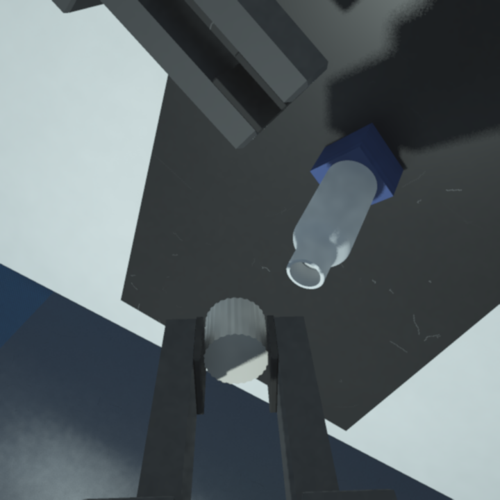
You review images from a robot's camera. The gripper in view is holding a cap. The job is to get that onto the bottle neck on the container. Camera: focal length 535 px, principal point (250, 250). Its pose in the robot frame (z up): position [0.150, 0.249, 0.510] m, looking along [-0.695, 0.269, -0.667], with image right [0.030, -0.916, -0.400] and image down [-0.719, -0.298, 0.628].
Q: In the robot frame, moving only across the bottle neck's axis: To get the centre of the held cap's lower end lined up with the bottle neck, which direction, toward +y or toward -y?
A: -y

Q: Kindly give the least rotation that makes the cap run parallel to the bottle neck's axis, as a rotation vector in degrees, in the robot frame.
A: [-25, -15, 0]

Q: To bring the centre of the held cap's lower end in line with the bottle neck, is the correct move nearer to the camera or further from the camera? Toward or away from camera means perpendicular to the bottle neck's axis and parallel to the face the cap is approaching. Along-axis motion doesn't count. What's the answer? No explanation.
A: further

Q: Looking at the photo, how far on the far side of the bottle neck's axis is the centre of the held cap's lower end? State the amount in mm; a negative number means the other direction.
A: -3.7

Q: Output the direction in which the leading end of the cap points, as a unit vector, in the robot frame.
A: [-0.25, 0.41, -0.88]

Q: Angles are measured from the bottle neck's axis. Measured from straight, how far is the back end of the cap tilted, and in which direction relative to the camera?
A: 22°, toward the camera

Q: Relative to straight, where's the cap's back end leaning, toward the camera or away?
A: It's leaning toward the camera.

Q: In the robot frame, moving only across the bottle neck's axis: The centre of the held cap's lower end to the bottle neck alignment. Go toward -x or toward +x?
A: -x

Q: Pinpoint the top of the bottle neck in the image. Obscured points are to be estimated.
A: (304, 274)

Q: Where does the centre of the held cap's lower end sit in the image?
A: (235, 321)

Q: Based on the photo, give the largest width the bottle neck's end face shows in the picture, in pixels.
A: 40

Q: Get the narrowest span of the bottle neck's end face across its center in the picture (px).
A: 27

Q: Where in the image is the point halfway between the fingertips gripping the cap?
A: (235, 342)

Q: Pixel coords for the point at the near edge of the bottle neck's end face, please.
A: (311, 262)

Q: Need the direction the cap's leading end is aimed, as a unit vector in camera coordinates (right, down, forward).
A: [-0.04, -0.49, 0.87]

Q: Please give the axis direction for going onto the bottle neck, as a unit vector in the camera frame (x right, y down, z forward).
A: [0.40, -0.63, 0.67]

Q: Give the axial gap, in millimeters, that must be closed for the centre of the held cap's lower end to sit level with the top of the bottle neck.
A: 39.2 mm

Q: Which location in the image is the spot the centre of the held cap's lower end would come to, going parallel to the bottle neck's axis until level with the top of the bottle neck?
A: (276, 252)

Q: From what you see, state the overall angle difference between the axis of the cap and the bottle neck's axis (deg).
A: 29
